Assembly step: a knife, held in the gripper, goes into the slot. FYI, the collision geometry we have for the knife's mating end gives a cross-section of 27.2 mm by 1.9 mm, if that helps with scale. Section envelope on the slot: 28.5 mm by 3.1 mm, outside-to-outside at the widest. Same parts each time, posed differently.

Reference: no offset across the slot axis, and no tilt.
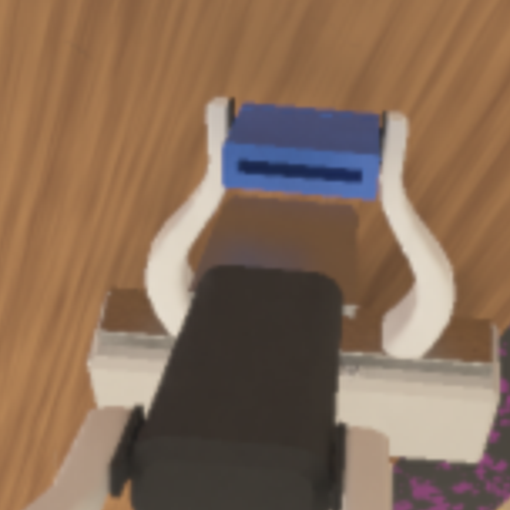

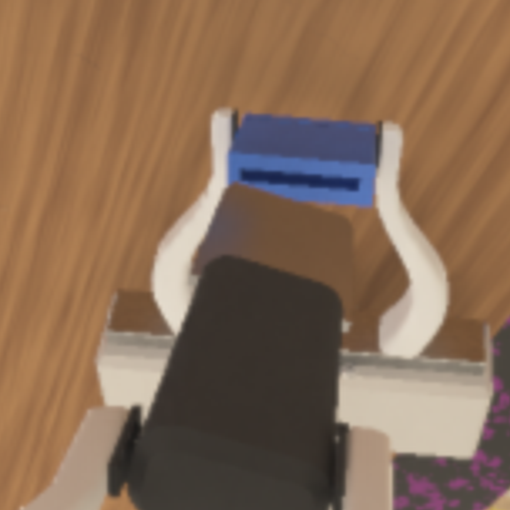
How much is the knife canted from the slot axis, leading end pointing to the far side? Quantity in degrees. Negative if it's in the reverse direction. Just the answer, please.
0

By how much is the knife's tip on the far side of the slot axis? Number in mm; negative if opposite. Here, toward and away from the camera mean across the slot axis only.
-5.4

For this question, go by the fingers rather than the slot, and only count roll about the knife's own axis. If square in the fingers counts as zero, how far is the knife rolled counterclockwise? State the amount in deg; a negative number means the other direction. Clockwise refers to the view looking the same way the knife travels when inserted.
-13
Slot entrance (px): (300, 179)

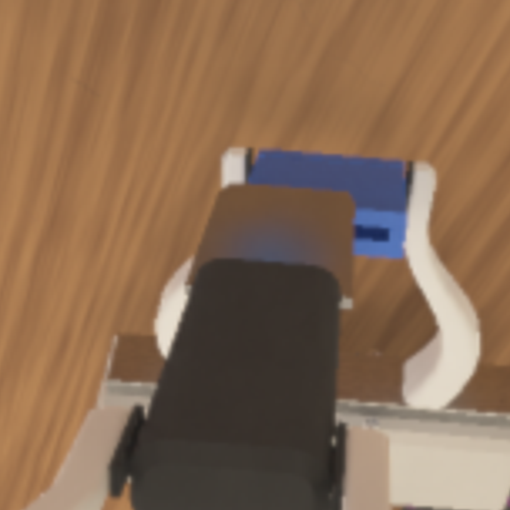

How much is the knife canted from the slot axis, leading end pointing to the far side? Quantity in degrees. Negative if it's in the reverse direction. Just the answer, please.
-1

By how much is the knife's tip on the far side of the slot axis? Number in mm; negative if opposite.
-7.9

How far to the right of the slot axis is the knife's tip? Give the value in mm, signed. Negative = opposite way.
-8.4

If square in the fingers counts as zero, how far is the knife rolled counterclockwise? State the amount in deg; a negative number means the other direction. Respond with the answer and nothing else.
0
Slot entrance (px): (322, 229)

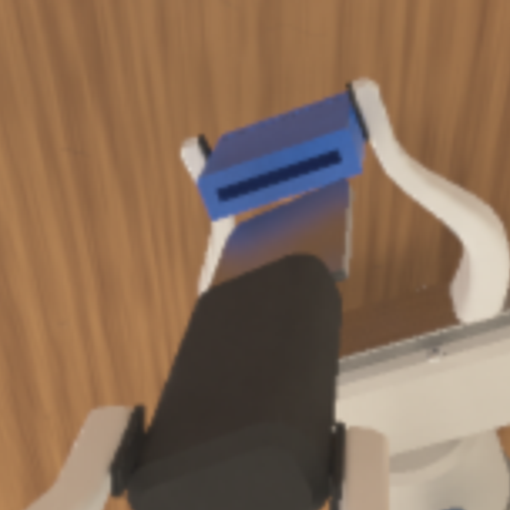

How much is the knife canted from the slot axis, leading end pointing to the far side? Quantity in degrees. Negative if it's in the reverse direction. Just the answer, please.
0

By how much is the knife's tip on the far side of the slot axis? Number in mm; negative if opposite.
0.5

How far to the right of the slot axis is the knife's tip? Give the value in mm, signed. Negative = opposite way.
4.3

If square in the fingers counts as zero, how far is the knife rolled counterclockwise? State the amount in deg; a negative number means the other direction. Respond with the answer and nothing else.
28
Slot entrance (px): (278, 176)

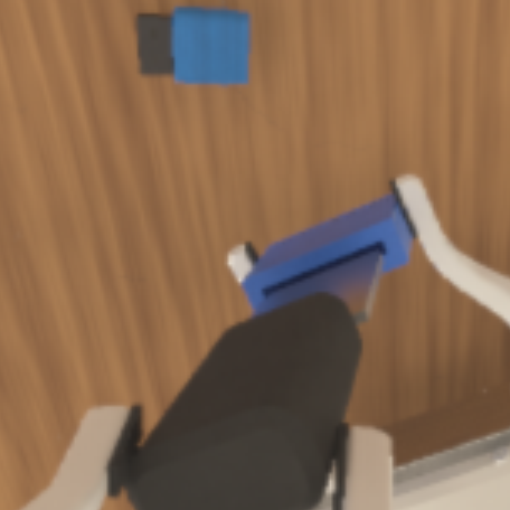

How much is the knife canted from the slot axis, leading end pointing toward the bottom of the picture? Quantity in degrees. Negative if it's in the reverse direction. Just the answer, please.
0

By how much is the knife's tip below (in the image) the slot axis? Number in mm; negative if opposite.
0.3

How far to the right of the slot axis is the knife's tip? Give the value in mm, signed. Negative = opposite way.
0.4

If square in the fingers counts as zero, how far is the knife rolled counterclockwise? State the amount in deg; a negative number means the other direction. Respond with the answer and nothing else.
28
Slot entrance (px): (323, 271)

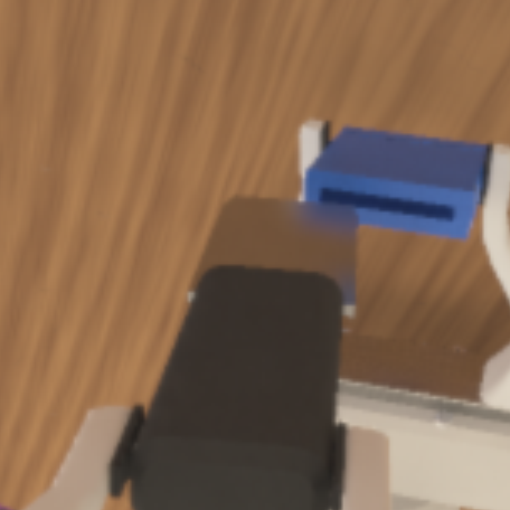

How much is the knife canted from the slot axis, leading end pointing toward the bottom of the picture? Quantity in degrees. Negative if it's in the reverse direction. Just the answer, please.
-1

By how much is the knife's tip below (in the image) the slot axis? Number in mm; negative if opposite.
-0.5

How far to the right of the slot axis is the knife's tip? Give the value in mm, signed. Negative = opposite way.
-18.7

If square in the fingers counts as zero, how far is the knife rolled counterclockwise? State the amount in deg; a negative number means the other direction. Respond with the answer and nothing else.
0
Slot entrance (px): (386, 204)

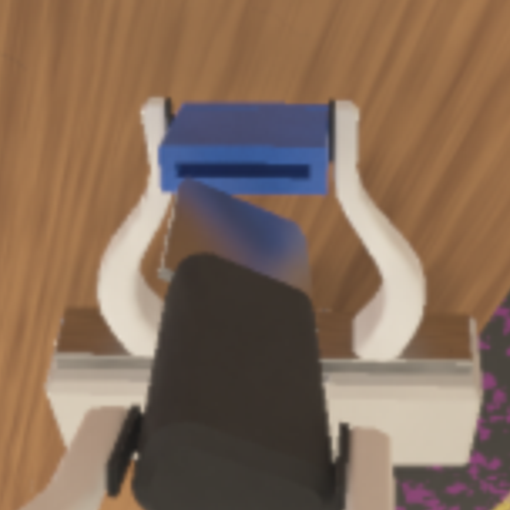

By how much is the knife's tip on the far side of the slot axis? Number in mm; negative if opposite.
4.4

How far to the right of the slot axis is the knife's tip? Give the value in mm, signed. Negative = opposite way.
1.5

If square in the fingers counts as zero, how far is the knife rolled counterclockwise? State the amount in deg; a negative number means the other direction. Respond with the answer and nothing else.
-21
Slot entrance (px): (243, 170)

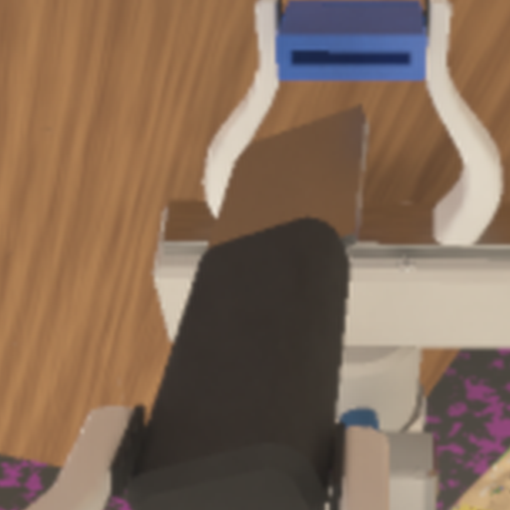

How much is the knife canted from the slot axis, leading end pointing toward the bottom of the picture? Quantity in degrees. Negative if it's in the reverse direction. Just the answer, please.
-6

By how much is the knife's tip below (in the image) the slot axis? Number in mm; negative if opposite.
1.5

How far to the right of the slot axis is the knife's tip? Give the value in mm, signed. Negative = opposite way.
-8.2

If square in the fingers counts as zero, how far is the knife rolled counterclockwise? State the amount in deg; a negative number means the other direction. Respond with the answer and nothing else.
25
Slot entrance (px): (350, 58)
